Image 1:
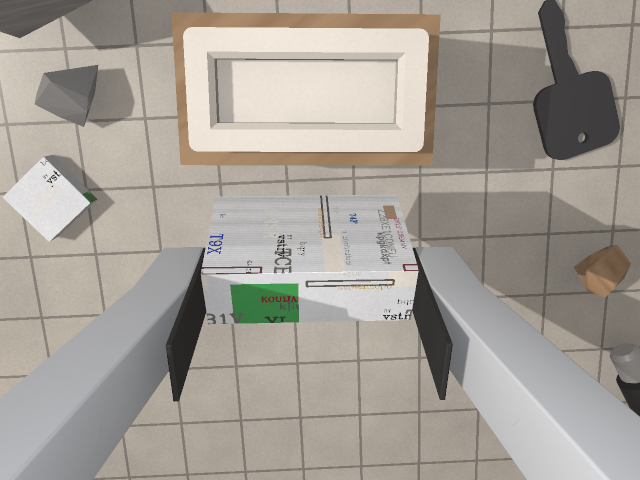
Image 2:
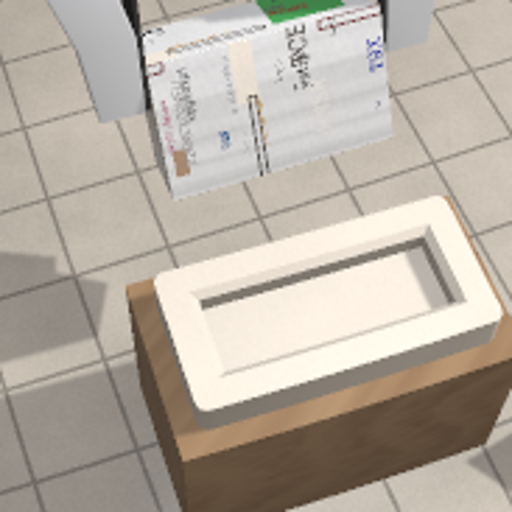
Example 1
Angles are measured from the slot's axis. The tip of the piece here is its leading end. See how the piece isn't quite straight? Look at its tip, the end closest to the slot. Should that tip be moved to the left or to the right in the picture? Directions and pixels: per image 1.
Right
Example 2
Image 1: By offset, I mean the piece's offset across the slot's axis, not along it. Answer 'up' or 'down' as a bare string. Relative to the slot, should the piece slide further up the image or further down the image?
up
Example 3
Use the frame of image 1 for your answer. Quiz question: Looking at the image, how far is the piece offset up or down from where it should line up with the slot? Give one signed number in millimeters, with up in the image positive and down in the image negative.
-33 mm
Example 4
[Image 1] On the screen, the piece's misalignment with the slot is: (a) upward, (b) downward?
(b) downward
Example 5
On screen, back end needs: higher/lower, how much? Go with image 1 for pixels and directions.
Higher, 23°
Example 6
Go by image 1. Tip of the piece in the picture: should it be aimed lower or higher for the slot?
lower
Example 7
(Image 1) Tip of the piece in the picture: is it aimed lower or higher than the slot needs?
higher
